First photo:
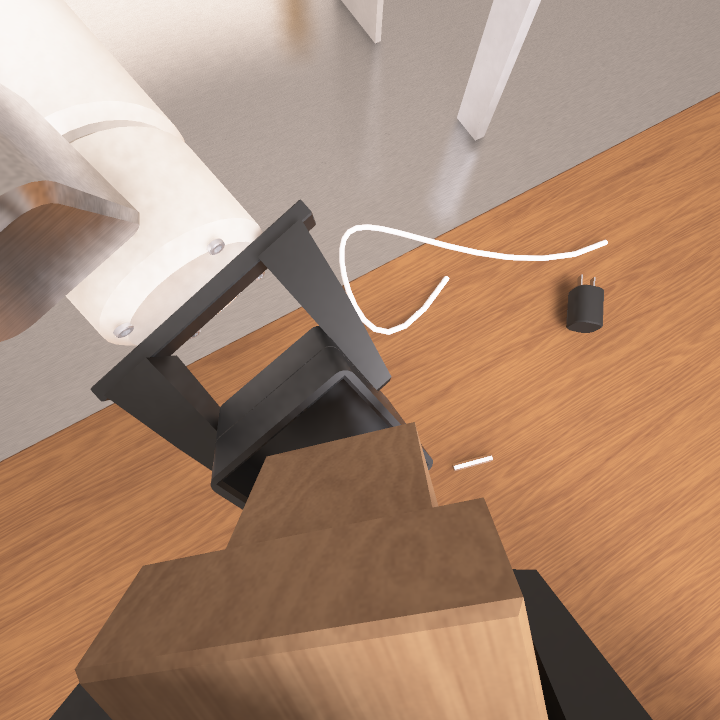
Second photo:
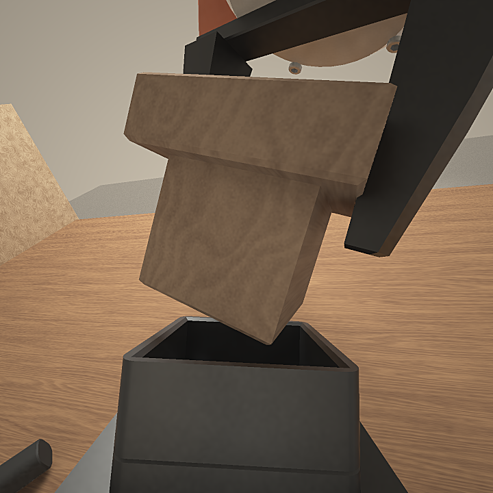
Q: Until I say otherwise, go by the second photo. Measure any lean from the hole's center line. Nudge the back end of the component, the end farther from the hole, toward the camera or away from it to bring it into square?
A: Away from it
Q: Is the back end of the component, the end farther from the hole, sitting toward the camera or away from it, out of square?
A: Toward the camera
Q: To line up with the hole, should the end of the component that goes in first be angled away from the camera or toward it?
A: toward
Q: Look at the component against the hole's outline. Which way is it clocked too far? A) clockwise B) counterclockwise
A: A
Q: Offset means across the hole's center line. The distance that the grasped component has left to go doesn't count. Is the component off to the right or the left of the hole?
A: It's off to the left.
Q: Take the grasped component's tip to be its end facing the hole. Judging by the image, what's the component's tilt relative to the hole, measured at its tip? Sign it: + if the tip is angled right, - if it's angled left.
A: -13°
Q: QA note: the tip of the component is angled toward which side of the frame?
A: Left
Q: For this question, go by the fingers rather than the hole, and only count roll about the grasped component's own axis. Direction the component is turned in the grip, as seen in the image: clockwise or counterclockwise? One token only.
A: counterclockwise
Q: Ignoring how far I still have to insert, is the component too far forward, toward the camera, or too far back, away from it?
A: It's too far back.
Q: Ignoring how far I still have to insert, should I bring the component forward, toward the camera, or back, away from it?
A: I should bring it forward.
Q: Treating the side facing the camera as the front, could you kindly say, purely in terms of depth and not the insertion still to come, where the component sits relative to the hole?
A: Behind it
